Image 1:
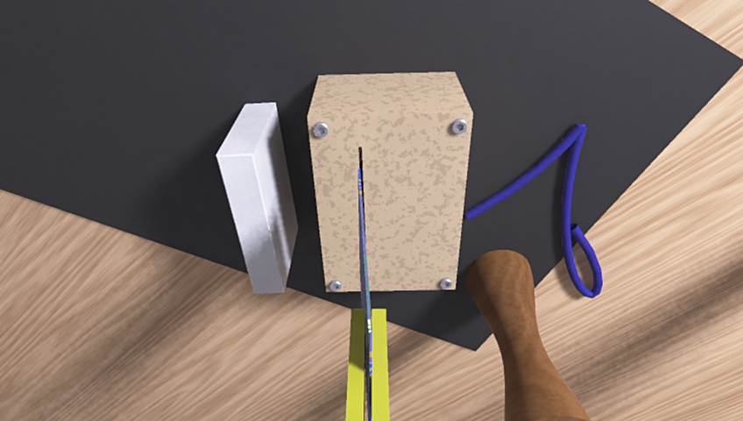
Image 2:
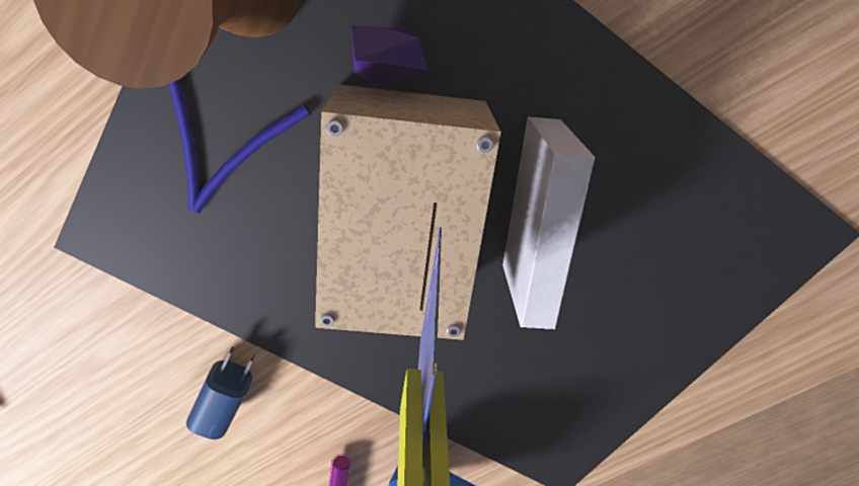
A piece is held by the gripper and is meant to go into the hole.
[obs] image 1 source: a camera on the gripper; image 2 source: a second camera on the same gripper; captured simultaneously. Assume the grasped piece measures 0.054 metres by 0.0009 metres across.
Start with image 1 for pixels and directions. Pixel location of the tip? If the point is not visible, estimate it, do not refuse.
[359, 222]
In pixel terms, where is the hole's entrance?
[362, 198]
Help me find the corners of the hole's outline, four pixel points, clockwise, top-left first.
[358, 148], [362, 148], [365, 242], [362, 242]
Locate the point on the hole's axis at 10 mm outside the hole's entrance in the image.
[362, 210]
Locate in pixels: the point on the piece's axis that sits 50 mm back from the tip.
[365, 305]
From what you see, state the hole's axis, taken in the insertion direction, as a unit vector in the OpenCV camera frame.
[0.00, -0.57, 0.82]
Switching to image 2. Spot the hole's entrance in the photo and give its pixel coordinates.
[428, 259]
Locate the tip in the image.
[430, 286]
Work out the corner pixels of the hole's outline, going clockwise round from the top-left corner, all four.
[433, 204], [437, 204], [423, 309], [419, 309]
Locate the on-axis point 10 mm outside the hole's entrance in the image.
[428, 270]
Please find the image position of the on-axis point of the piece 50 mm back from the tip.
[425, 365]
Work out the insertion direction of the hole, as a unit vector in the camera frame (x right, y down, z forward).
[-0.02, -0.46, 0.89]
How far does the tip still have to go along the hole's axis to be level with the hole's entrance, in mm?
20.7 mm
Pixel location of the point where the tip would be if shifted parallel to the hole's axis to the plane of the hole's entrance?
[429, 261]
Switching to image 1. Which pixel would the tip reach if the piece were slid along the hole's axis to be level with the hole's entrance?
[360, 196]
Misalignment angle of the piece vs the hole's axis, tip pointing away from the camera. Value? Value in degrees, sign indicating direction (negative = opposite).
0
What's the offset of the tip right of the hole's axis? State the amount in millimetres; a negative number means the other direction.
-0.9
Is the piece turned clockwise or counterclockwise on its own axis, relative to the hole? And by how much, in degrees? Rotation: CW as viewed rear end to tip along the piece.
Clockwise, 1°
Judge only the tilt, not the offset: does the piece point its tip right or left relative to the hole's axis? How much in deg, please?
Left, 3°
